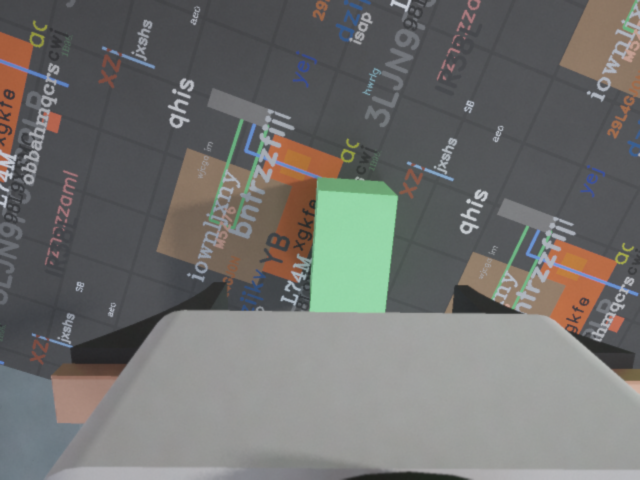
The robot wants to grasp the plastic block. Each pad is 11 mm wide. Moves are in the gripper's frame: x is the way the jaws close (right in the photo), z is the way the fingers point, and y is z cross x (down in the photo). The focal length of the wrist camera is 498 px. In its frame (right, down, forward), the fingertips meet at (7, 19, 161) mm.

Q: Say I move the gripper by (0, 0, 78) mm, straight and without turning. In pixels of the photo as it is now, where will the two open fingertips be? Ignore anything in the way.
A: (254, 237) and (408, 240)

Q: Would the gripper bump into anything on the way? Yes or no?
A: No

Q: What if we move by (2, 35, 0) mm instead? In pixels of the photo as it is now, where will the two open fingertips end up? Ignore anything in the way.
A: (237, 393) and (451, 395)

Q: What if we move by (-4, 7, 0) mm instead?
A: (216, 317) and (439, 320)
